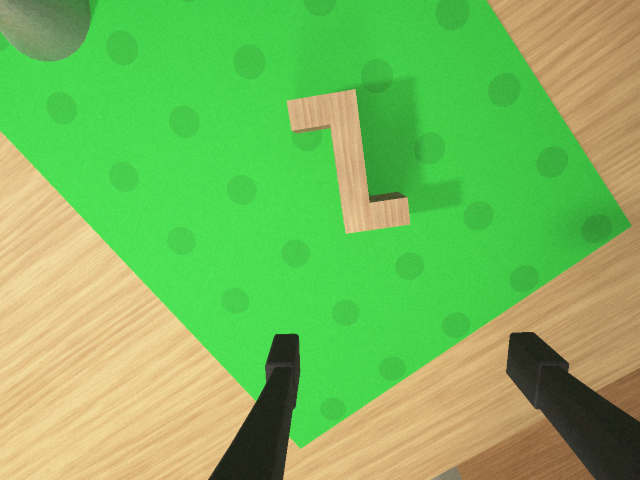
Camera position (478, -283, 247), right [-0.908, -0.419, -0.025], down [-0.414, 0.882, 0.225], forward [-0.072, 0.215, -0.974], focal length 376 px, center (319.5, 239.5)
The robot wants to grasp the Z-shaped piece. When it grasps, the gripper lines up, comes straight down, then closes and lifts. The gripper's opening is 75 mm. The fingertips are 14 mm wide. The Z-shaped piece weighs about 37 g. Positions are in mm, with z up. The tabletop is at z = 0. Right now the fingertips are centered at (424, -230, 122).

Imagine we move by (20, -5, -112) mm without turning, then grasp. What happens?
The fingers miss it, and close on air.

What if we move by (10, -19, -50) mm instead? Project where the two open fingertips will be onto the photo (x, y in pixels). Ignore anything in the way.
(305, 259) and (462, 257)

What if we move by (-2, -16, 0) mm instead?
(322, 319) and (535, 317)

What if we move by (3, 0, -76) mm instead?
(305, 281) and (439, 280)

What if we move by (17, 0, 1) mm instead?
(257, 337) and (467, 335)
